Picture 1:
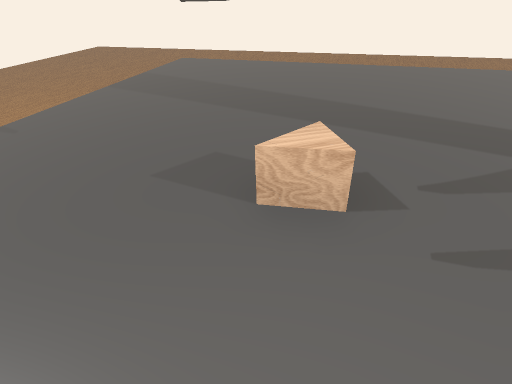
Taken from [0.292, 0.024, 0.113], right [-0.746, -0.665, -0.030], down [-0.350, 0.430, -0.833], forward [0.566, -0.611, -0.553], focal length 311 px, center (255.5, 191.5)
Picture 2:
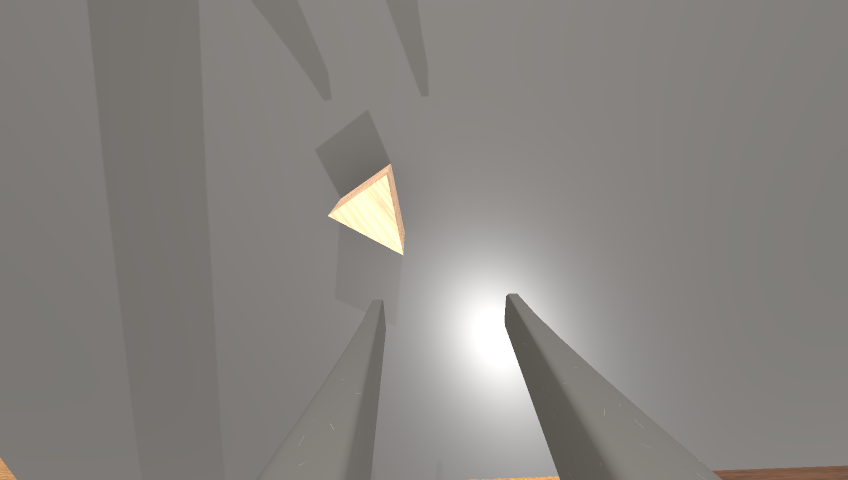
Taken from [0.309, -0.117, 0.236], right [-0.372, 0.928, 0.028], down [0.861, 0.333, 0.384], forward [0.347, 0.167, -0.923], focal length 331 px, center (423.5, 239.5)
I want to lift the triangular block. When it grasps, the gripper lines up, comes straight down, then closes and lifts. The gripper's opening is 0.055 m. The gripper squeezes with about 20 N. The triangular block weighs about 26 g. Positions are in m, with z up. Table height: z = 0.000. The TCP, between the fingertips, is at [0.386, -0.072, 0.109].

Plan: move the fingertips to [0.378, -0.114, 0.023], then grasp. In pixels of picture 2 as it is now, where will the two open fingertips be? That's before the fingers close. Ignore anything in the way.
[340, 209] and [423, 205]

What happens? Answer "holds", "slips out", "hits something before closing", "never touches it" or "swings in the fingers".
hits something before closing
